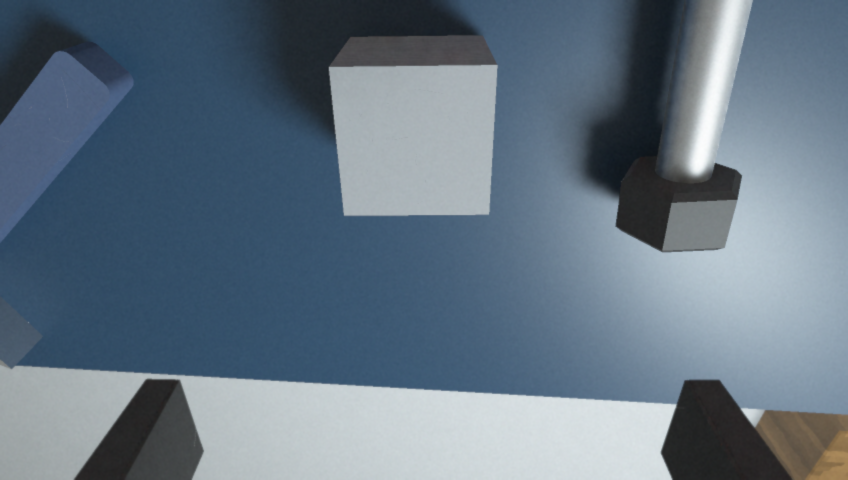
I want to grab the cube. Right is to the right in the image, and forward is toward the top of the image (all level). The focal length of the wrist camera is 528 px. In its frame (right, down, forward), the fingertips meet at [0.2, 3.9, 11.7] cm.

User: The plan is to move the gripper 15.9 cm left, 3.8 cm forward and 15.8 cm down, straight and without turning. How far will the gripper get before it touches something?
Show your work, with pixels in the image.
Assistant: Path of the gripper's tip: [430, 417] to [73, 72]
Height above the table: 17.2 cm to 1.4 cm
Nothing is in the way.
Answer: All the way

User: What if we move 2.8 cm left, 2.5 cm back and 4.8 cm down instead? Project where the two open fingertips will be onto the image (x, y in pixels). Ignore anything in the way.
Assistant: [180, 353] and [506, 353]

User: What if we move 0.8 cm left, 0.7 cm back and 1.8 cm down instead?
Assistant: [194, 380] and [604, 380]

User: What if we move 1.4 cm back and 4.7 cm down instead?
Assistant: [260, 326] and [601, 326]

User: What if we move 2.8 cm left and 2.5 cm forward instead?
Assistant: [22, 329] and [556, 329]

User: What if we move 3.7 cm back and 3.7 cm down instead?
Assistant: [263, 404] and [597, 404]

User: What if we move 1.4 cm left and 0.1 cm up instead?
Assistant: [126, 421] and [608, 422]

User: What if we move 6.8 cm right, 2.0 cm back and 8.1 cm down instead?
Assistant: [471, 281] and [758, 281]
